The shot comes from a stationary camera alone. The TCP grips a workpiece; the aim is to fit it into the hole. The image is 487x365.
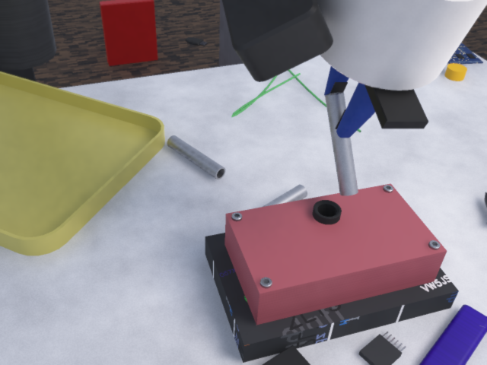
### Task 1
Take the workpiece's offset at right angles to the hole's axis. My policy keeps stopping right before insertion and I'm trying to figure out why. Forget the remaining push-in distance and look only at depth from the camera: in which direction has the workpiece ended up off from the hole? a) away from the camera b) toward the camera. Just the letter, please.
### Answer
a
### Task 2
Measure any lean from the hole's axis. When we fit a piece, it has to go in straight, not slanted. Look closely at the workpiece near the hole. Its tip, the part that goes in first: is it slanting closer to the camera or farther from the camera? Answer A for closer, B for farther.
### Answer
A
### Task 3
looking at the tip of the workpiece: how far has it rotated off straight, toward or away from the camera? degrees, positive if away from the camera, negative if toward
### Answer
-22°
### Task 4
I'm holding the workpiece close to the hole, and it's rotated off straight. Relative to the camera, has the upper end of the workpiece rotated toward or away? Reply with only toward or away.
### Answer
away
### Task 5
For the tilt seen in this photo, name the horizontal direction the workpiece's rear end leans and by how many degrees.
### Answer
Left, 20°
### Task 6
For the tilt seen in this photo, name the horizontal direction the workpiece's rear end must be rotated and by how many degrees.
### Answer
Right, 20°
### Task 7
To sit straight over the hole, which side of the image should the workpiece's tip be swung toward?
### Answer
Left
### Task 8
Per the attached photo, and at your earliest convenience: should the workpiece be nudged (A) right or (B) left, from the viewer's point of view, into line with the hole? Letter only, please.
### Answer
B
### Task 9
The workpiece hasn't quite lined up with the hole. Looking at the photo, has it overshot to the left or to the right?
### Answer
It has overshot to the right.
